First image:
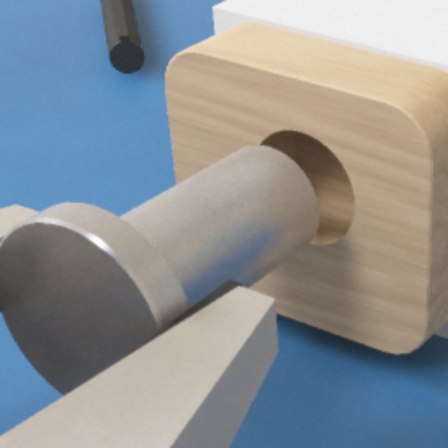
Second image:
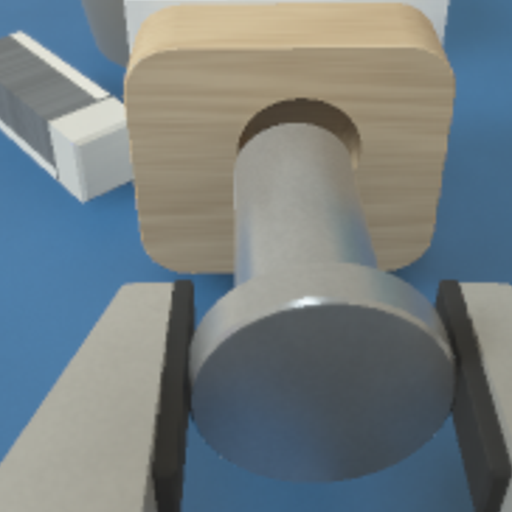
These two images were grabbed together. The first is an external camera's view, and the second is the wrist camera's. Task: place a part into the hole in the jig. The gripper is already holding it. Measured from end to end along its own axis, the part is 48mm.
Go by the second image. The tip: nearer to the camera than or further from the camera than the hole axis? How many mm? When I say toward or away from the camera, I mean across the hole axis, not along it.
nearer, 1 mm
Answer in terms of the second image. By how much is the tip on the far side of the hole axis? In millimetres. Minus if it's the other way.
-1
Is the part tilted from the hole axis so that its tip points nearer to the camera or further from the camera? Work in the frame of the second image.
further
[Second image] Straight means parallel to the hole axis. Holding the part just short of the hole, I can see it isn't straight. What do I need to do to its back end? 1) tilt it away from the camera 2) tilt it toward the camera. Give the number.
1
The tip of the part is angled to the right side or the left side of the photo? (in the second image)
It is angled to the left side.
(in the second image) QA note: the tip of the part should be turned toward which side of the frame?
Right
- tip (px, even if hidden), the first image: [274, 198]
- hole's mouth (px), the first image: [303, 188]
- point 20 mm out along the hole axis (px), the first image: [232, 237]
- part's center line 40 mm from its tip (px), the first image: [114, 299]
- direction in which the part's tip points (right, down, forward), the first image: [0.45, -0.49, 0.75]
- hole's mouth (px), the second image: [299, 151]
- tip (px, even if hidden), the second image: [292, 170]
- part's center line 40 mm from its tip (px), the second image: [316, 351]
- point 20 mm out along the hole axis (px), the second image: [306, 226]
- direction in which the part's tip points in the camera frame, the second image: [-0.03, -0.54, 0.84]
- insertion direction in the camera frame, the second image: [-0.01, -0.58, 0.82]
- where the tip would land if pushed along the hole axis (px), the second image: [291, 148]
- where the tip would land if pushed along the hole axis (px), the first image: [296, 183]
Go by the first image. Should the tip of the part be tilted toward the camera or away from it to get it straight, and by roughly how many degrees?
Toward the camera, 3°
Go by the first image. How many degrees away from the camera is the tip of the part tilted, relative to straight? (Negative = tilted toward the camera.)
3°
